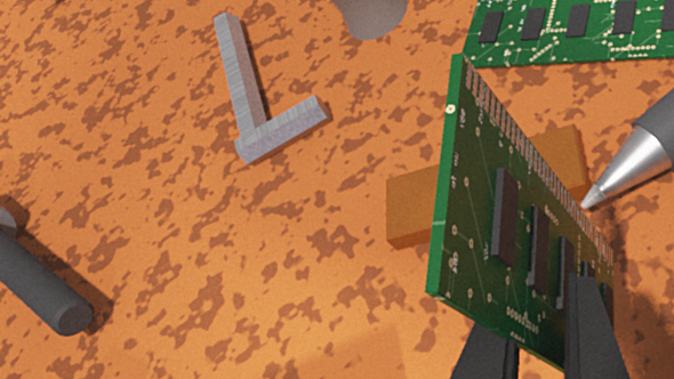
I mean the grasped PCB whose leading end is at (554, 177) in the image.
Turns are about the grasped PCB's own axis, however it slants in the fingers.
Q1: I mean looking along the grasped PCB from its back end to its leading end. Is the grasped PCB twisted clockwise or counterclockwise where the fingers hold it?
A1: Counterclockwise
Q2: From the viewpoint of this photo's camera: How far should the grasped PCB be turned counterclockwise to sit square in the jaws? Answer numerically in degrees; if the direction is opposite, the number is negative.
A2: -19
